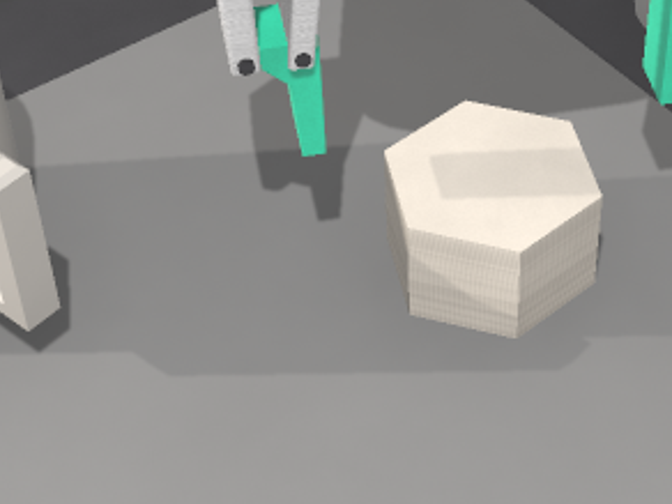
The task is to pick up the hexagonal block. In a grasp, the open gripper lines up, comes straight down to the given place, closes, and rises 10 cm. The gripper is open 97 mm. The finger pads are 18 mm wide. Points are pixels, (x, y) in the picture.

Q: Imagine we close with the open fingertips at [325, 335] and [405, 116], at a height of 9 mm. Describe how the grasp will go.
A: It slips out as the fingers close.
